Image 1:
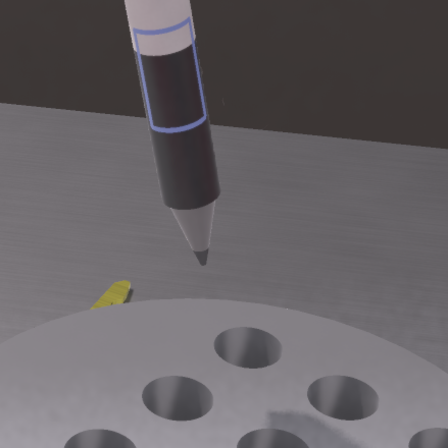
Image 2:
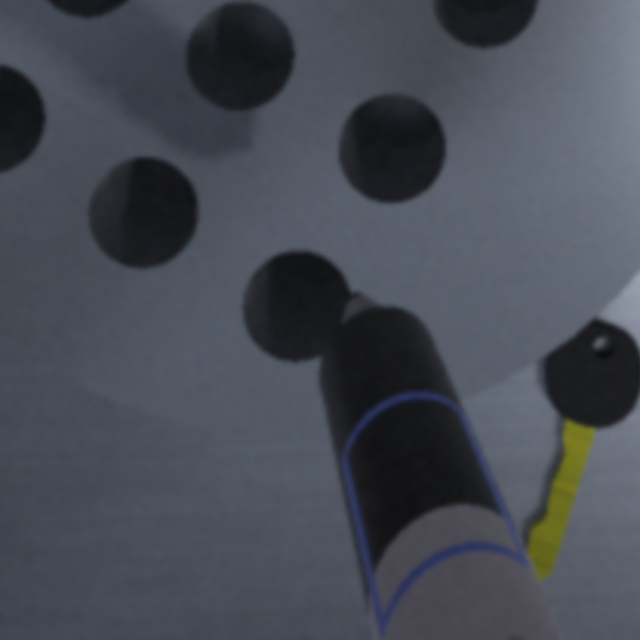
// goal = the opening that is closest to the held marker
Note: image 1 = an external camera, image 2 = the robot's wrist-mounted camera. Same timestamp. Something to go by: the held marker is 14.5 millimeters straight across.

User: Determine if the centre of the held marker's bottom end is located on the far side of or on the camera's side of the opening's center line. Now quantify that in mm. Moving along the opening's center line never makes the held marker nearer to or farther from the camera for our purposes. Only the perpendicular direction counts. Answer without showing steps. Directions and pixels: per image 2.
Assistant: far side, 9 mm
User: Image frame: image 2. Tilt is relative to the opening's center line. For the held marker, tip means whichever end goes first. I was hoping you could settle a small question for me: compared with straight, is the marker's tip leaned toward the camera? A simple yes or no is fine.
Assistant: No
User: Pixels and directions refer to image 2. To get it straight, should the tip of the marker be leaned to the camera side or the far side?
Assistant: Lean it 3° to the camera side.
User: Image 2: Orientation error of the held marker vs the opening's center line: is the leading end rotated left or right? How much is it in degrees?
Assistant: left, 13 deg
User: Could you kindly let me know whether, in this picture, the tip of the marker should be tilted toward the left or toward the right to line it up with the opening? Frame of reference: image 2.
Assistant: The tip should be tilted toward the right.
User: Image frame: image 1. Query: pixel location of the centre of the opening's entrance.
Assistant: (177, 398)
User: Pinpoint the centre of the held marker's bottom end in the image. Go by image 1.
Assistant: (203, 264)
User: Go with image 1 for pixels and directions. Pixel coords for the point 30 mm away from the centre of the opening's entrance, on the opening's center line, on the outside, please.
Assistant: (186, 304)
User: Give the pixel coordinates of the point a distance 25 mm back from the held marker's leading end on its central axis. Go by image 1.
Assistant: (188, 178)
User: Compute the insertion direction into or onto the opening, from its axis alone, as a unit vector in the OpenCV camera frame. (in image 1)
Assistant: [-0.01, 0.84, 0.55]
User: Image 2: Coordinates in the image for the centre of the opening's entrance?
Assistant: (392, 148)
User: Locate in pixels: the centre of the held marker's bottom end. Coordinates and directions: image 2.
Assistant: (355, 296)
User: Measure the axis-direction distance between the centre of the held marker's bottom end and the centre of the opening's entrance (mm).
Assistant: 37 mm
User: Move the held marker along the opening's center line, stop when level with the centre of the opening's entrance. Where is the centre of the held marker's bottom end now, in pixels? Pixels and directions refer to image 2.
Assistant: (375, 201)
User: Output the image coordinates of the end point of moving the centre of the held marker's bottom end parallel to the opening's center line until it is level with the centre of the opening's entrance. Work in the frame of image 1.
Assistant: (192, 378)
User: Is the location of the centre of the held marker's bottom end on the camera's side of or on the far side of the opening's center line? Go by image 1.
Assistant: far side
